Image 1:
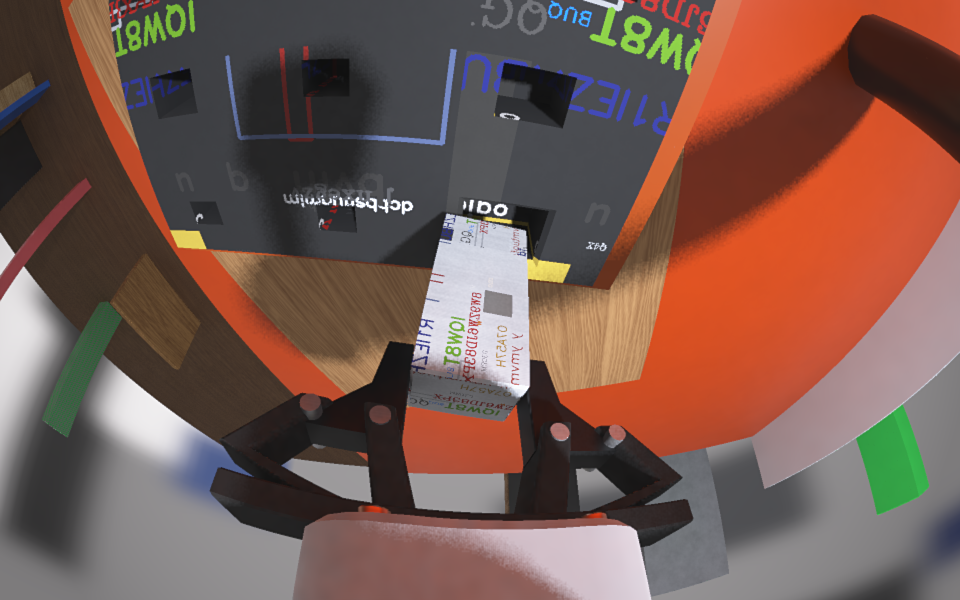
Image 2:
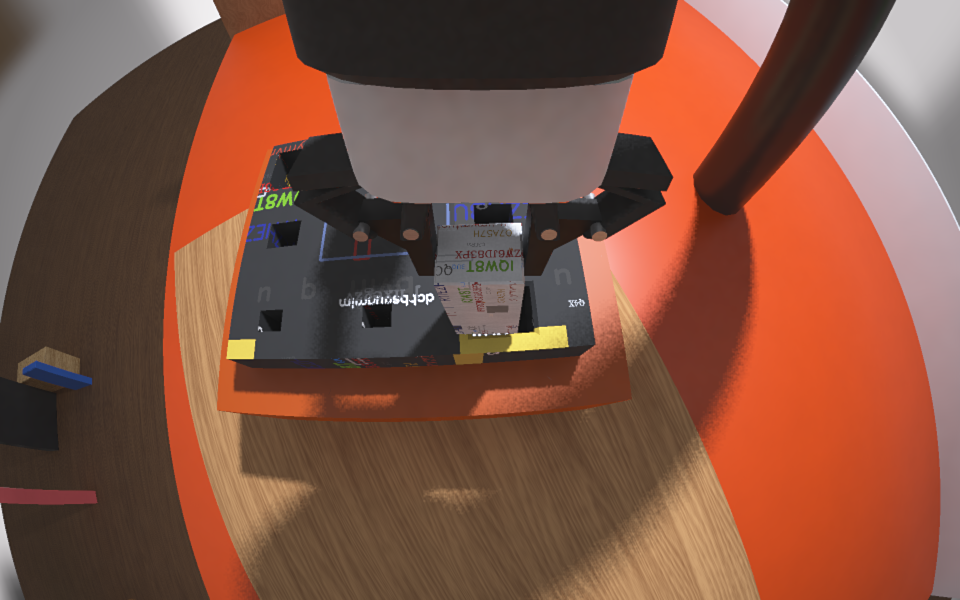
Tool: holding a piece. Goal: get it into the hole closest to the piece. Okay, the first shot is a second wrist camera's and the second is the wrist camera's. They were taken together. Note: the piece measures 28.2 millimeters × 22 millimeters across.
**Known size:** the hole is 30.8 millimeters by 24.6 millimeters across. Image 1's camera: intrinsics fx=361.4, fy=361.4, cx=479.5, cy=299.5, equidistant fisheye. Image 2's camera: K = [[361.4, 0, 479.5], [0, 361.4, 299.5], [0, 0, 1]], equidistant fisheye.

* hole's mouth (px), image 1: [501, 234]
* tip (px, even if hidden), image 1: [480, 244]
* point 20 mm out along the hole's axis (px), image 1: [504, 272]
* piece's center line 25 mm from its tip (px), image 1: [474, 294]
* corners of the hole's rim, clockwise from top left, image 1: [464, 202], [549, 214], [533, 263], [456, 254]
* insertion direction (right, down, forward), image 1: [0.00, -0.75, 0.66]
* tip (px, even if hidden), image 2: [486, 311]
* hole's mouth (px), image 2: [501, 309]
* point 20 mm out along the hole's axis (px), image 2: [505, 294]
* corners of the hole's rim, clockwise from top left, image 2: [469, 287], [529, 284], [535, 331], [471, 335]
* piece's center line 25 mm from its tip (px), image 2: [484, 293]
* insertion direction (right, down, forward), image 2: [-0.01, 0.34, 0.94]
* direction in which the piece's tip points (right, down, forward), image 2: [0.06, 0.34, 0.94]
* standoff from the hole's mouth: 4 mm
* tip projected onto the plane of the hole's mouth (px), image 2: [486, 314]
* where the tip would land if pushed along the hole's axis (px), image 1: [480, 237]
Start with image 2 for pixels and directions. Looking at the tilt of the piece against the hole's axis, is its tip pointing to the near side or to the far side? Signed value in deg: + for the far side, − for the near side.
0.9
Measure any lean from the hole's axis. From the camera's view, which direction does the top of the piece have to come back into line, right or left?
Right
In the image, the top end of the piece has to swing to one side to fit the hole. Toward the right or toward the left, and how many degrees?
Toward the right, 4.0°
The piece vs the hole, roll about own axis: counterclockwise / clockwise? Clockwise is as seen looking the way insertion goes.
clockwise
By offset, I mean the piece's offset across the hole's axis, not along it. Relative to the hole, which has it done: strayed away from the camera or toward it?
toward
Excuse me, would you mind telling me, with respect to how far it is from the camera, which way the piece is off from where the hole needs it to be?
Too near the camera
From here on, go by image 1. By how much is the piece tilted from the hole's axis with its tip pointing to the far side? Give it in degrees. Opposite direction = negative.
0.9
